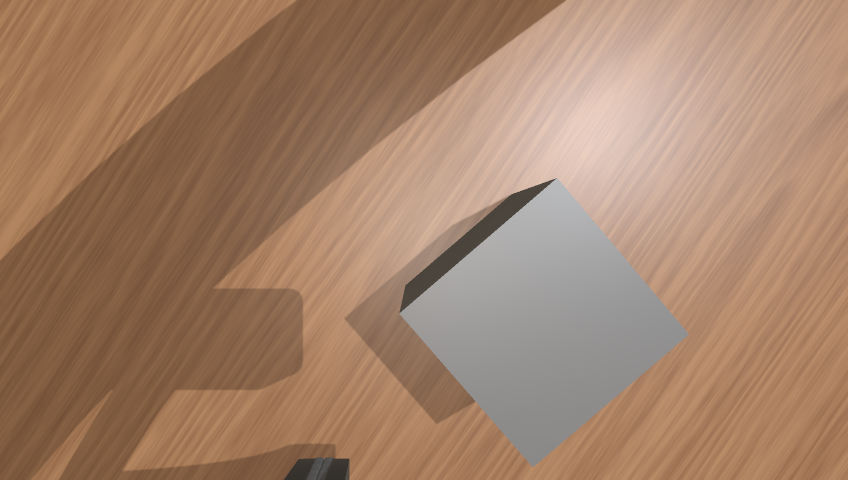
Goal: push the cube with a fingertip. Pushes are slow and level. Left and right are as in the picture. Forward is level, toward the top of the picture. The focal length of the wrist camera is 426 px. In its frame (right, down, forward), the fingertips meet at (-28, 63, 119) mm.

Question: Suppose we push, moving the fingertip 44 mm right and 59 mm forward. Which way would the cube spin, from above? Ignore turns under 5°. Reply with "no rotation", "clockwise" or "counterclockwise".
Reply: clockwise

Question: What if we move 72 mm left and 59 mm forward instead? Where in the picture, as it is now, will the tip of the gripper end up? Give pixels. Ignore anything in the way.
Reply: (60, 254)
